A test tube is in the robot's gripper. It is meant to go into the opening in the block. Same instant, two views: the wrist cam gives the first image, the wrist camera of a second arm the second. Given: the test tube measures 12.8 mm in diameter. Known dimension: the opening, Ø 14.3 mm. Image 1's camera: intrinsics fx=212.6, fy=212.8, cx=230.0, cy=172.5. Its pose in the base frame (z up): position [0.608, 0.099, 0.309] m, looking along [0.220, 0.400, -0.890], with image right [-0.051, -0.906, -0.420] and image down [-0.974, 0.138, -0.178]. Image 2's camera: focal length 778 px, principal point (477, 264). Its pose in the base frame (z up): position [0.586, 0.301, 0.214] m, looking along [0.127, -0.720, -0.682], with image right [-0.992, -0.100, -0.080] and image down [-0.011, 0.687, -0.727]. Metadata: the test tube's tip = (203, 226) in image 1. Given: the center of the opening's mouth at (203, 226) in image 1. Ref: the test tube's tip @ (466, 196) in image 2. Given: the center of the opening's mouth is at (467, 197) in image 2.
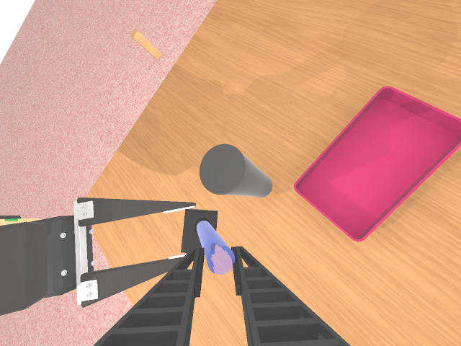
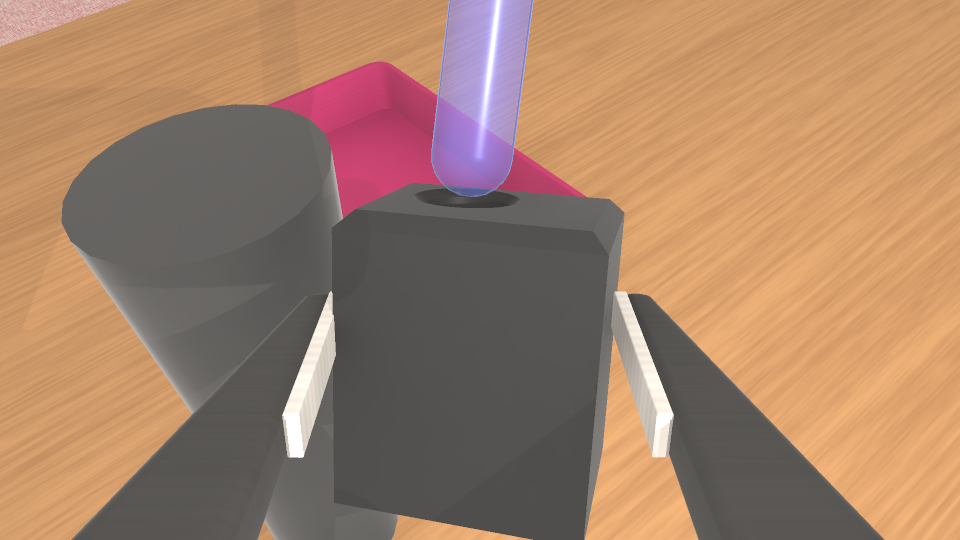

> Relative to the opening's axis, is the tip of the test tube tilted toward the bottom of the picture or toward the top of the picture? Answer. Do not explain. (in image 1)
Up
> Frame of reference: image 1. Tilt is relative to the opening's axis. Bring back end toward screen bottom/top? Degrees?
Toward screen top, 3.5°
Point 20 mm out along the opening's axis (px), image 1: (202, 229)
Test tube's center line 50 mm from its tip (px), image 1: (209, 237)
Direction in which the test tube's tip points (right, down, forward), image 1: [-0.21, 0.10, 0.97]
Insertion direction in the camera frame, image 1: [-0.07, 0.16, 0.99]
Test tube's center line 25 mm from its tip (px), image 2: (487, 33)
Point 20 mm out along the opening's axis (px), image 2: (472, 67)
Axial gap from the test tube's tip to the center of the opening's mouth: 0.3 mm
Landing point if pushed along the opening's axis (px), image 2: (466, 197)
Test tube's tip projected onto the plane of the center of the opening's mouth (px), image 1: (203, 226)
